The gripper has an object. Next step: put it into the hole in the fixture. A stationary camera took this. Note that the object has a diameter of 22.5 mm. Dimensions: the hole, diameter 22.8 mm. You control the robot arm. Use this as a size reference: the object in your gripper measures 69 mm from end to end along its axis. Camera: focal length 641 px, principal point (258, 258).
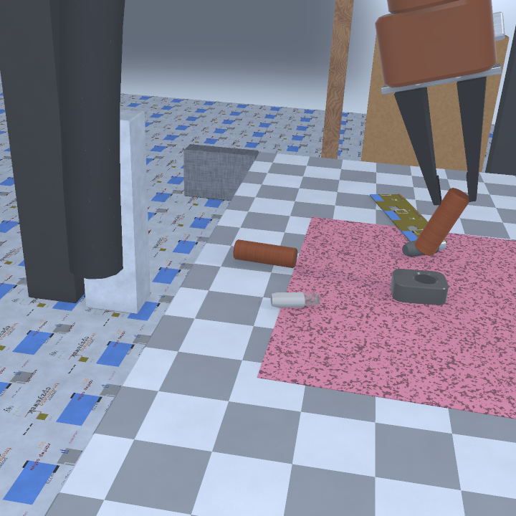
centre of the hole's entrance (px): (425, 277)
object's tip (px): (423, 249)
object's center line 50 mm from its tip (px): (450, 209)
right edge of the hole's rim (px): (436, 279)
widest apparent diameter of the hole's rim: 23 px
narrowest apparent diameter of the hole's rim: 10 px
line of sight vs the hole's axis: 64°
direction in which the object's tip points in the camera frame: [-0.39, 0.77, 0.50]
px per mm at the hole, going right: 1.0
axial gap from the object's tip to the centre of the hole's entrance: 29.7 mm
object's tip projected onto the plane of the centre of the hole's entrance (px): (418, 275)
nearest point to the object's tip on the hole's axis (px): (430, 251)
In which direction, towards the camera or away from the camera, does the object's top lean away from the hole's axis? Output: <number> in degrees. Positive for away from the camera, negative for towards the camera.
0
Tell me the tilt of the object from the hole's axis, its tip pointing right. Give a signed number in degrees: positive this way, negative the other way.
-21
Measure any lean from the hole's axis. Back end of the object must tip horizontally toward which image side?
Left
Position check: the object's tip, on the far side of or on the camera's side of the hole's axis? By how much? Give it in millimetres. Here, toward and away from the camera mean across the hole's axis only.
Can't tell exactly from this view: probably between 1.0 mm to the far side and 11.0 mm to the far side. A closer look or another angle would help.
